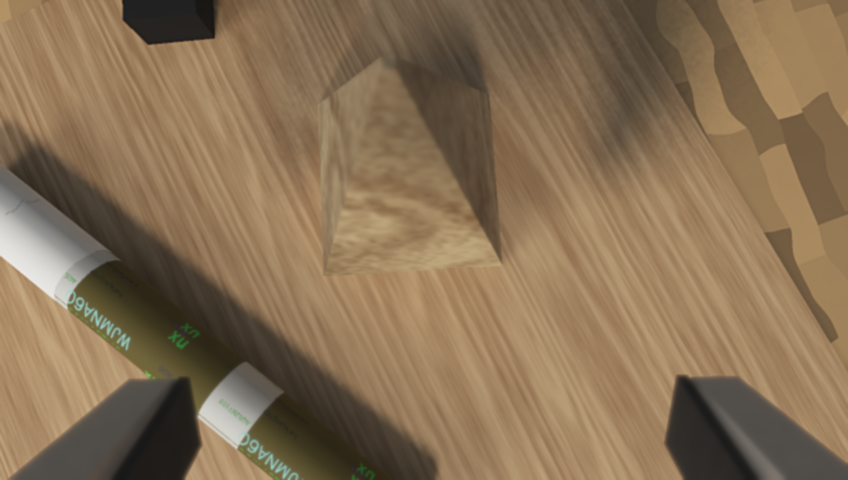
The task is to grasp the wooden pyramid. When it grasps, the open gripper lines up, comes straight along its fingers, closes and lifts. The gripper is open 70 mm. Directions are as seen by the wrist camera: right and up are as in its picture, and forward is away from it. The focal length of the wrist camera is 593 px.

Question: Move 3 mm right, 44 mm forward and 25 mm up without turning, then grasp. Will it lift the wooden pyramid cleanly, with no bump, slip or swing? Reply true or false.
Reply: false
